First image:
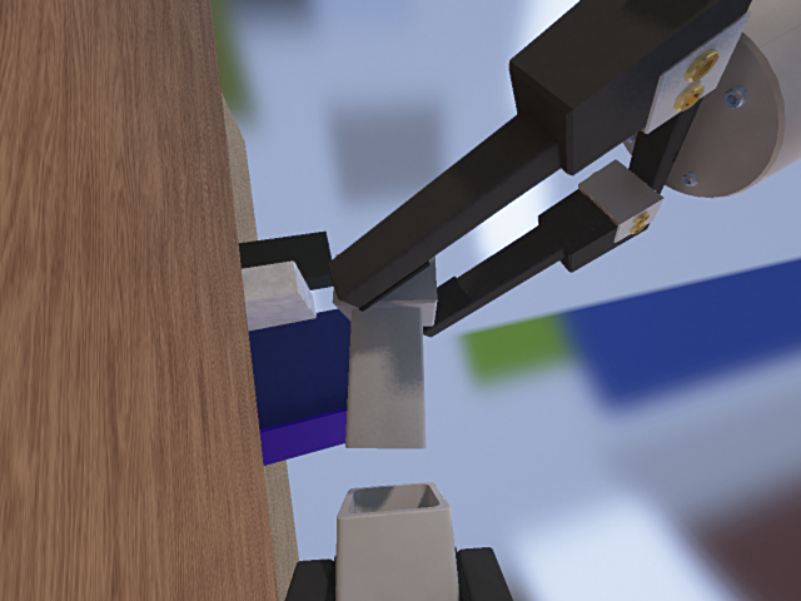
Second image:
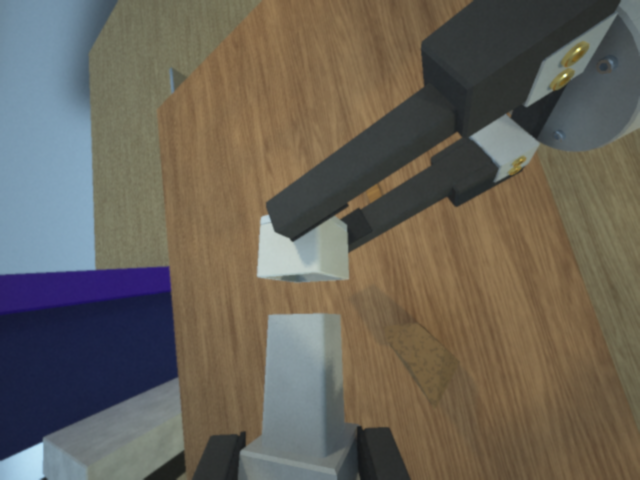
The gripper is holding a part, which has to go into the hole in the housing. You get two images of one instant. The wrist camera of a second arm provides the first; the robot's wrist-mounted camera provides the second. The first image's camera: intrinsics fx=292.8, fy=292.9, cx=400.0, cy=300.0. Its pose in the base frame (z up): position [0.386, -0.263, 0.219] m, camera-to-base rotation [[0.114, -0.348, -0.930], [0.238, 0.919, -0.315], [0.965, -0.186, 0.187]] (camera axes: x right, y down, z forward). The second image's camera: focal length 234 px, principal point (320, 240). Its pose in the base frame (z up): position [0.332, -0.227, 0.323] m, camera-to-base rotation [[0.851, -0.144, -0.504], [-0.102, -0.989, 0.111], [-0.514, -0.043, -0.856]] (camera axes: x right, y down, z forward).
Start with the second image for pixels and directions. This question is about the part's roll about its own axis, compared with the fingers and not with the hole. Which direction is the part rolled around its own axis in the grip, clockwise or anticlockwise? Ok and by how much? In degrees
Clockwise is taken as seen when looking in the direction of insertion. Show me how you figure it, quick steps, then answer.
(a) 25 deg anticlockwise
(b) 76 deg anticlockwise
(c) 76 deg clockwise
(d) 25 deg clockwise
Across its leading end, its midline runs from (281, 315) to (333, 314)
Square in the fingers, that would run from (277, 315) to (334, 314)
So it's rolled about 25° anticlockwise
Answer: a

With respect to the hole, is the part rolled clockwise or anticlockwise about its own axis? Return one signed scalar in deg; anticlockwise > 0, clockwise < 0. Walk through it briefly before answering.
Across its leading end, its midline runs from (281, 315) to (333, 314)
Matched to the hole, that would run from (283, 315) to (332, 314)
So it's rolled about 8° clockwise
Answer: -8

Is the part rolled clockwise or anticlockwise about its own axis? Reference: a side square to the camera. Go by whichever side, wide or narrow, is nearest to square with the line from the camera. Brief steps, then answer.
Across its leading end, its midline runs from (281, 315) to (333, 314)
Square to the camera, that would run from (277, 315) to (334, 314)
So it's rolled about 24° anticlockwise
Answer: anticlockwise

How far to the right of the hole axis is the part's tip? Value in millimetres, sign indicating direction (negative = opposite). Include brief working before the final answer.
Leading end at (306, 314), hole at (305, 278)
Gap along the axis ≈ 17.7 mm
Pushed straight in, it lands at (306, 278)
Its miss has a component of 1.4 px to the right
Scale that way ≈ 1.96 px/mm
Offset = 1.4 / 1.96 = 0.7 mm
Answer: 0.7

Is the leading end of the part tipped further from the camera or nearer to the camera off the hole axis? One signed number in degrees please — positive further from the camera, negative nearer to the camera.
4
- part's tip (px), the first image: (389, 442)
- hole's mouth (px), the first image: (393, 496)
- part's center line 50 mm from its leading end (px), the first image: (390, 314)
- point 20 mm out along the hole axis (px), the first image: (390, 435)
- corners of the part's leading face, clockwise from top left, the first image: (343, 448), (360, 437), (426, 437), (426, 448)
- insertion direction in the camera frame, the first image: [0.06, 0.94, -0.34]
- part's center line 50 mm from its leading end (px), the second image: (305, 439)
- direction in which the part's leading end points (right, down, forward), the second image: [-0.01, -0.95, 0.32]
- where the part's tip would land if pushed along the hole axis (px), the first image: (391, 497)

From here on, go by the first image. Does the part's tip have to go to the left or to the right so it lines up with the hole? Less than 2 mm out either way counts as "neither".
neither
